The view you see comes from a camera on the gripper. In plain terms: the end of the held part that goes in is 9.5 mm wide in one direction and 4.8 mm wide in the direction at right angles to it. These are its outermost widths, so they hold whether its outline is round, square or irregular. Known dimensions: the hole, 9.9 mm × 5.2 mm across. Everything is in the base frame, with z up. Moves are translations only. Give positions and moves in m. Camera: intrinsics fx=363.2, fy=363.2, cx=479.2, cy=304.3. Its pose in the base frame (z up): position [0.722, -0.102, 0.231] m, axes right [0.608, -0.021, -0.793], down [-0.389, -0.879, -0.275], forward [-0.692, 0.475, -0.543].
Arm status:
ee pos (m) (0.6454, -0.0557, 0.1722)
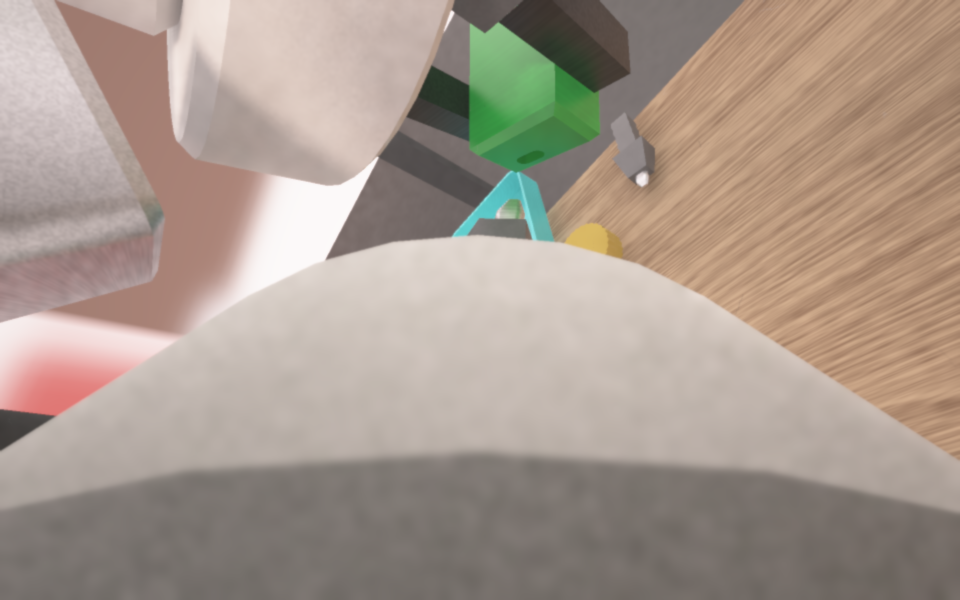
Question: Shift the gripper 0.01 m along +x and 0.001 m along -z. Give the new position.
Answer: (0.6554, -0.0557, 0.1712)

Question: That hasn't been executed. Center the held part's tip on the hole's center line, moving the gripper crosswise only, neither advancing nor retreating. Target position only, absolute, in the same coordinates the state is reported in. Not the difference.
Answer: (0.6520, -0.0578, 0.1713)
